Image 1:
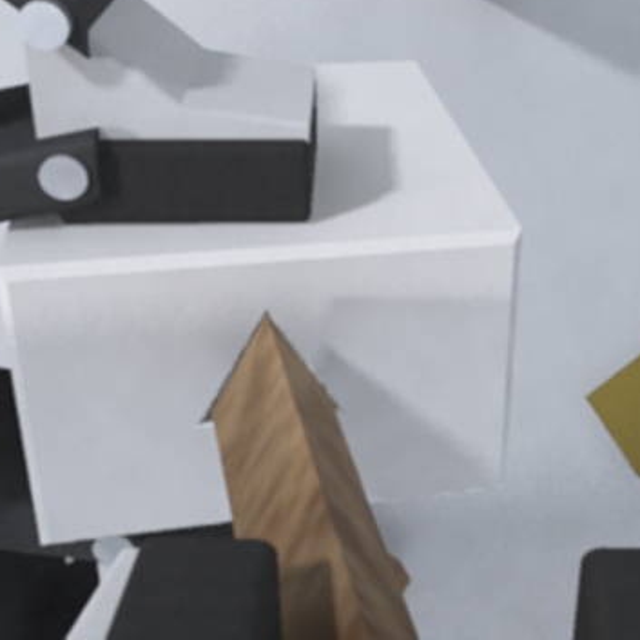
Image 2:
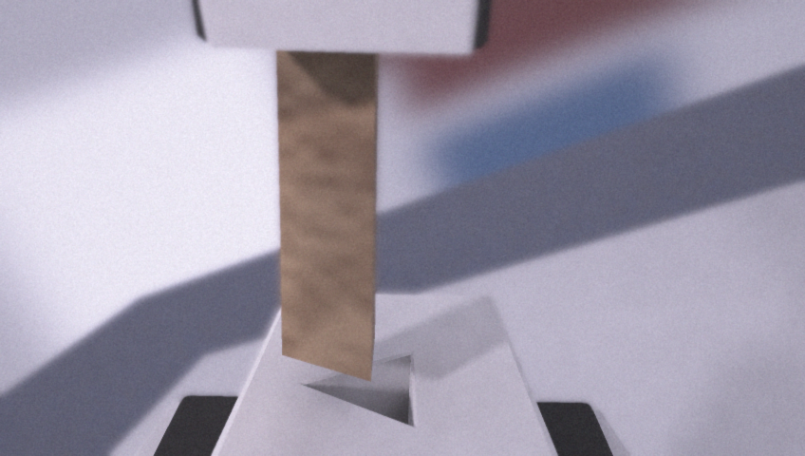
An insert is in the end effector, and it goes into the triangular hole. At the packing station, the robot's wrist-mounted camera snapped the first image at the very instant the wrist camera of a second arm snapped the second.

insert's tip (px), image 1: x=269, y=373
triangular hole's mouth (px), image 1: x=270, y=384
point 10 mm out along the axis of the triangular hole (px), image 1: x=277, y=443
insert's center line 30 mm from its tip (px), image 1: x=332, y=591
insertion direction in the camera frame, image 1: [-0.22, -0.41, 0.88]
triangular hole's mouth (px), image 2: x=375, y=384
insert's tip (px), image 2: x=342, y=356
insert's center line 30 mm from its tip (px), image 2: x=343, y=80
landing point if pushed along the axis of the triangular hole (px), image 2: x=342, y=384
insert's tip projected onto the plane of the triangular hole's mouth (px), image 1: x=267, y=353
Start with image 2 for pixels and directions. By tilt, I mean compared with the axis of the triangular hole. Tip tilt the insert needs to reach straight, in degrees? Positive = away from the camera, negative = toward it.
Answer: +5°
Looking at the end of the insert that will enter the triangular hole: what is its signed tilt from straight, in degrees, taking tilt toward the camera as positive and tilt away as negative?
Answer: 5°
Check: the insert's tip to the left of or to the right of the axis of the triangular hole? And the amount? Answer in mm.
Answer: left, 4 mm
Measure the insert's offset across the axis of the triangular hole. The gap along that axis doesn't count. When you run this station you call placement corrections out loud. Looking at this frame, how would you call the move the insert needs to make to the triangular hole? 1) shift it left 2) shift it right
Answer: 2
